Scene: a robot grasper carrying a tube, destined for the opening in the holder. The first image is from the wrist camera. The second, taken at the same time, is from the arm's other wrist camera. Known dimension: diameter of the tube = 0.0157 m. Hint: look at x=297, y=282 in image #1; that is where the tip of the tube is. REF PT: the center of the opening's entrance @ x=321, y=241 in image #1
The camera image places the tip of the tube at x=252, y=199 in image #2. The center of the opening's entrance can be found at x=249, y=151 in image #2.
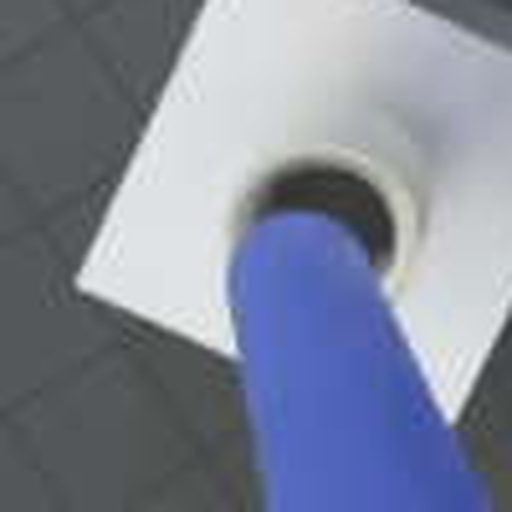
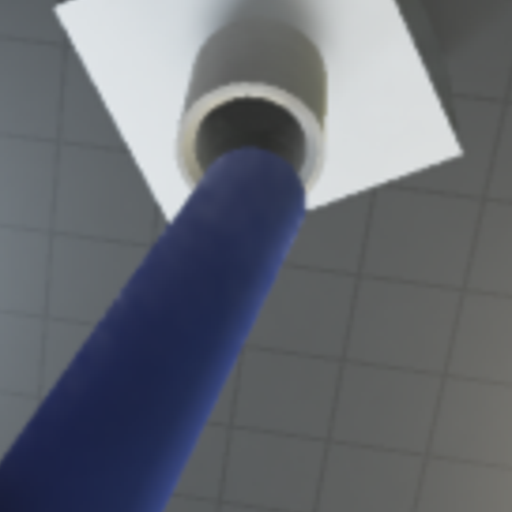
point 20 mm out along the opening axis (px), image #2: x=242, y=212

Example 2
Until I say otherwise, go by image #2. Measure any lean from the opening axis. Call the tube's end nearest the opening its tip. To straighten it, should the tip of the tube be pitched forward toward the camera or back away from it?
The tip should be pitched forward toward the camera.

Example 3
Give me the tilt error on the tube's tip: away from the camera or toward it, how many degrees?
Away from the camera, 7°
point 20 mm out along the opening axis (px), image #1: x=302, y=284
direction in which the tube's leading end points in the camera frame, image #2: [0.29, -0.32, 0.90]
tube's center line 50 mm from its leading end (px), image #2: x=166, y=345
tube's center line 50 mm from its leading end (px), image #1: x=346, y=426
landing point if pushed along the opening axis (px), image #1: x=313, y=248

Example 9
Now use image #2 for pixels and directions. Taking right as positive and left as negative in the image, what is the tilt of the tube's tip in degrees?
9°

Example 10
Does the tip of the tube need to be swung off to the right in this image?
No.
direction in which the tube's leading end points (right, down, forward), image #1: [-0.23, -0.16, 0.96]

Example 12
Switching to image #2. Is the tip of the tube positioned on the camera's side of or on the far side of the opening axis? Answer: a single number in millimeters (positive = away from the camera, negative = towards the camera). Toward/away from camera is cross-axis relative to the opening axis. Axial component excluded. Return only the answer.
-0.1
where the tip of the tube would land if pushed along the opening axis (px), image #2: x=258, y=151

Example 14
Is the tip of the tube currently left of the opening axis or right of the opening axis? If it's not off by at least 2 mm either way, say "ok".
ok
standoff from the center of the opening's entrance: 15.8 mm
